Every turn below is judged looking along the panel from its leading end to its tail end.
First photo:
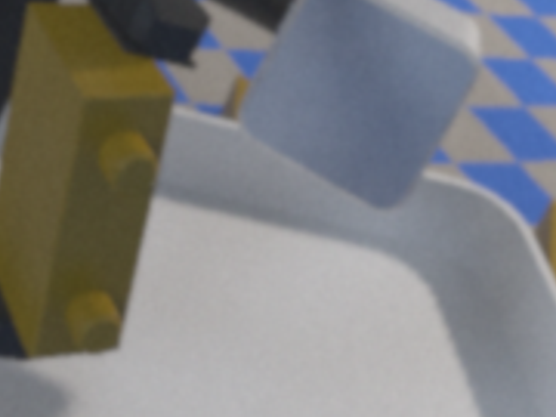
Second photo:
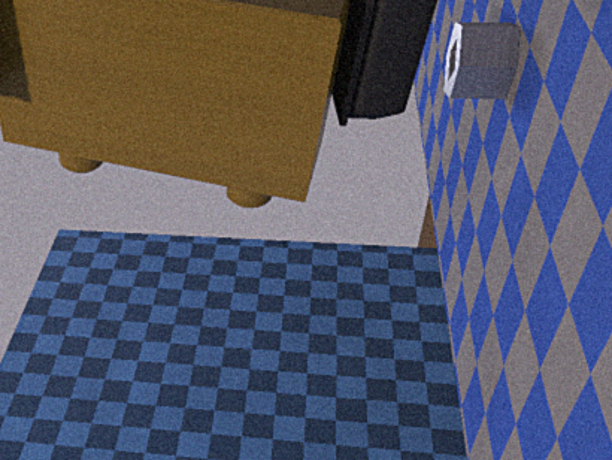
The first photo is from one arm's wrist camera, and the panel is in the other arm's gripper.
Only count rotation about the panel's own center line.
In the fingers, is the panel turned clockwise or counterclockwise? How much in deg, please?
16 degrees counterclockwise
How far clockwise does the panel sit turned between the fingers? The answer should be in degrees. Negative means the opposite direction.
-16
